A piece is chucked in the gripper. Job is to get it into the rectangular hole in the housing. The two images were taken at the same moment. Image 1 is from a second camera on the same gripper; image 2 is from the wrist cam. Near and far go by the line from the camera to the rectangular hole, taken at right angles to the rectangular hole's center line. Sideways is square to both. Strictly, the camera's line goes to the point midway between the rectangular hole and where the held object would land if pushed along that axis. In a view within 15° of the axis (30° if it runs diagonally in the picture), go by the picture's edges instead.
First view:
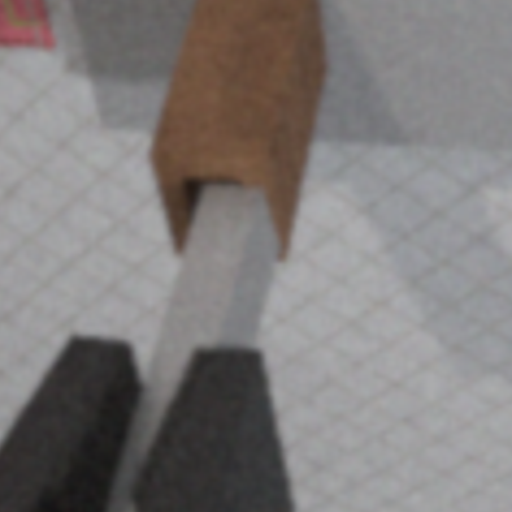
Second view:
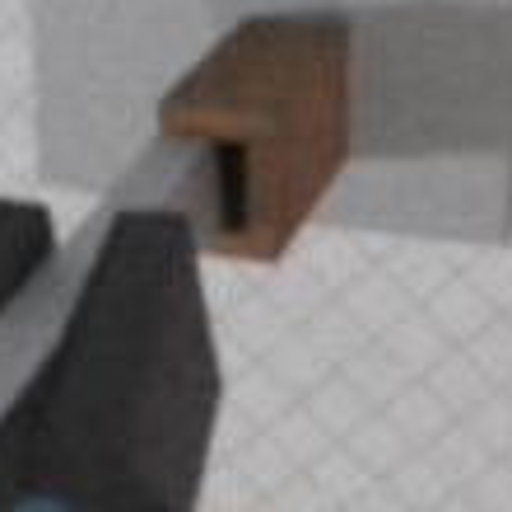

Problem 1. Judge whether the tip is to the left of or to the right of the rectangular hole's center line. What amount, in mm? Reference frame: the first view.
Right, 2.9 mm

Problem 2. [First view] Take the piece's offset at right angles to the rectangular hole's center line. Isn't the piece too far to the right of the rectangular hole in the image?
Yes

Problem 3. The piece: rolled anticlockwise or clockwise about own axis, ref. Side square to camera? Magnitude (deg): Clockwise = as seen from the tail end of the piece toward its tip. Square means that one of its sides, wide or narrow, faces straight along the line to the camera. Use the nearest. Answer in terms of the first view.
Anticlockwise, 23°
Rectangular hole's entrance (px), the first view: (218, 212)
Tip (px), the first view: (243, 217)
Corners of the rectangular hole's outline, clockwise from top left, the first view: (180, 178), (241, 181), (255, 245), (196, 241)
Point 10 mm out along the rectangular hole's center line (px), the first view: (201, 280)
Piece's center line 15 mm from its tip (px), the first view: (213, 321)
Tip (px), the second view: (188, 181)
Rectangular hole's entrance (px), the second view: (215, 185)
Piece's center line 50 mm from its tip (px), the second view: (25, 397)
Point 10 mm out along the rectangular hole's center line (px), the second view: (186, 220)
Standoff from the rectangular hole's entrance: 0.3 mm
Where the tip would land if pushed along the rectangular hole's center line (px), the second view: (189, 180)
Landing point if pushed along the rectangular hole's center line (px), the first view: (243, 215)
